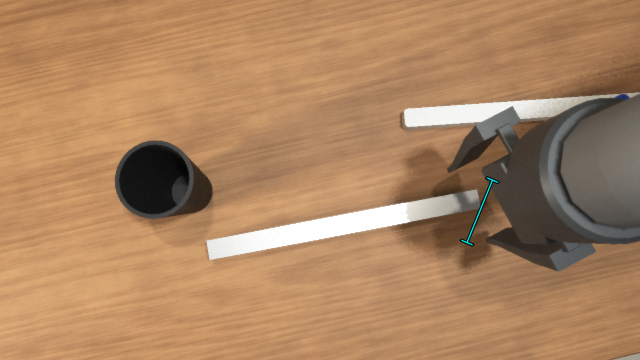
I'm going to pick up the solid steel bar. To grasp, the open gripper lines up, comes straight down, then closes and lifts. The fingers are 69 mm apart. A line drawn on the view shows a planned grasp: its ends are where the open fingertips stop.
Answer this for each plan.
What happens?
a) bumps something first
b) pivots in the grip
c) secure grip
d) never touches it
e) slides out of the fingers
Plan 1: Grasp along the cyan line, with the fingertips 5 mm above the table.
e
